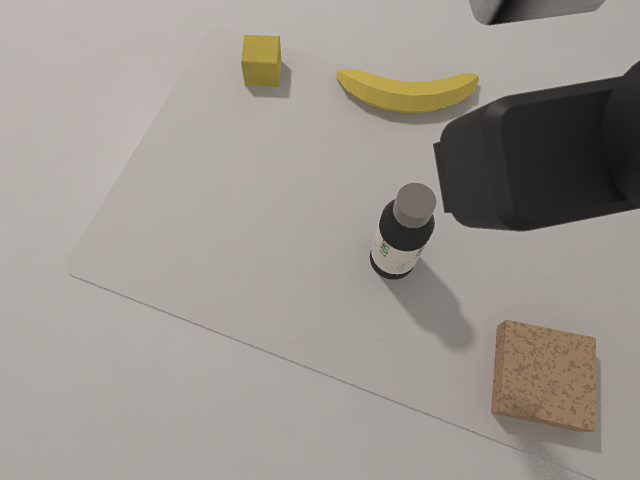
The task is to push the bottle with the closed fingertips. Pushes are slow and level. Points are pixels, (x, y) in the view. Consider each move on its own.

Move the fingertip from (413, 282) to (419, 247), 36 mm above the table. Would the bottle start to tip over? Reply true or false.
false

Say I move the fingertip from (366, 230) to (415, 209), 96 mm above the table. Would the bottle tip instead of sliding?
Yes.
